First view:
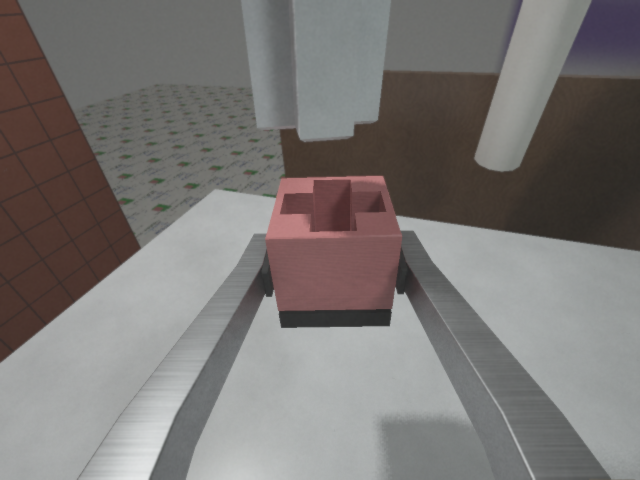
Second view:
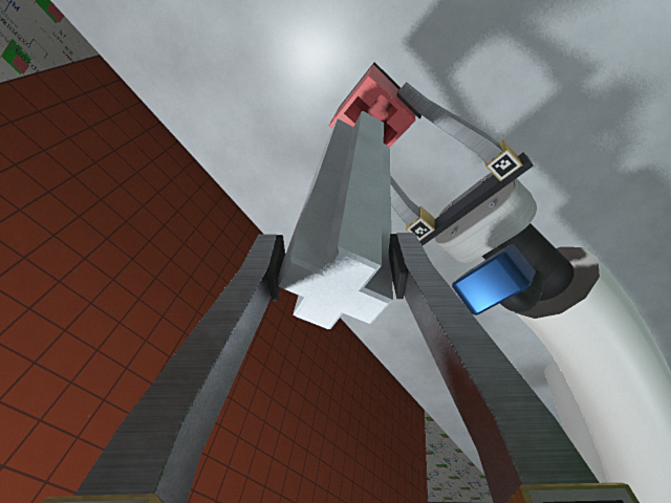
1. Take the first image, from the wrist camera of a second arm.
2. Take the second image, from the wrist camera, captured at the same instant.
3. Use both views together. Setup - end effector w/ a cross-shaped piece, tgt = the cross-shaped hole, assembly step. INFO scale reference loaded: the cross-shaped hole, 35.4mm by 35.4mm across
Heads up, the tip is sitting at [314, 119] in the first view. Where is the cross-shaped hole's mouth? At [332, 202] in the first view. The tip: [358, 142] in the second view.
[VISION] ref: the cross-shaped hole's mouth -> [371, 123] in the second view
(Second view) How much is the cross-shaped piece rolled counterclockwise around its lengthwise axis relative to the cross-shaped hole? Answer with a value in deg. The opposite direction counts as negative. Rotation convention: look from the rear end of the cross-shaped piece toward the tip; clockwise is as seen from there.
12
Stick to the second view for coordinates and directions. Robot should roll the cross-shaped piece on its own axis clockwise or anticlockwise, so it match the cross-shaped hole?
clockwise
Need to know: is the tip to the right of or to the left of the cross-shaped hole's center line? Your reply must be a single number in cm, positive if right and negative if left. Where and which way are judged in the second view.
-0.41
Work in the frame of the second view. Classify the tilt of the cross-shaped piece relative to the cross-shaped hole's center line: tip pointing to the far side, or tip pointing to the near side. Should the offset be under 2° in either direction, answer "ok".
ok
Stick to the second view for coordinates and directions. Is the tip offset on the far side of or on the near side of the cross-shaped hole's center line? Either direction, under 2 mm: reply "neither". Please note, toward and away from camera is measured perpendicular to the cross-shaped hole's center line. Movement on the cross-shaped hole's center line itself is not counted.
far side
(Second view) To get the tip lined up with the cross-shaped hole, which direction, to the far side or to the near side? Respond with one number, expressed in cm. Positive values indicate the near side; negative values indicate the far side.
0.34
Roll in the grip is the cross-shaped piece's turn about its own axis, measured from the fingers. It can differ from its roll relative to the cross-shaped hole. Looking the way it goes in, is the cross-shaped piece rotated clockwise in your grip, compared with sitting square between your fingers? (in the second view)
Yes
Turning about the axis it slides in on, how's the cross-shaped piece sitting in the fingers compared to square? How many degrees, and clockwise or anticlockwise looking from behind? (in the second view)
26 degrees clockwise
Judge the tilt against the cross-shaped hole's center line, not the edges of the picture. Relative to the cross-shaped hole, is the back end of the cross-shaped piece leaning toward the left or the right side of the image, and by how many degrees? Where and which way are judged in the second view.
Toward the right side, 3 degrees
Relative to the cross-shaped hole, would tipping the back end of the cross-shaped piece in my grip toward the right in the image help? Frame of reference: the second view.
No
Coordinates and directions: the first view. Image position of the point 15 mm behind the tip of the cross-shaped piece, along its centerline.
[314, 64]
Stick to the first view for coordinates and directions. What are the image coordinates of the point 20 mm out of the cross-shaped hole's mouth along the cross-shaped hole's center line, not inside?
[331, 146]
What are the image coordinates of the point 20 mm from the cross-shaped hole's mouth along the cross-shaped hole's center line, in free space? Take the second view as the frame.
[367, 134]
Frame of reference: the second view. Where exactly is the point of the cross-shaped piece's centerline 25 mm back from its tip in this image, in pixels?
[355, 159]
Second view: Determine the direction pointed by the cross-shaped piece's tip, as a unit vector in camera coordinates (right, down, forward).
[0.10, -0.63, 0.77]
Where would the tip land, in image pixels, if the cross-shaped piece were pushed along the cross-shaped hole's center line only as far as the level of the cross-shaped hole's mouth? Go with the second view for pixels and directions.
[363, 126]
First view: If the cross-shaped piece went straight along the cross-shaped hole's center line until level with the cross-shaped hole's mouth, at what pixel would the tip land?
[318, 199]
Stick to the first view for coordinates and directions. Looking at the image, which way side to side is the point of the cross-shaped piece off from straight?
Left
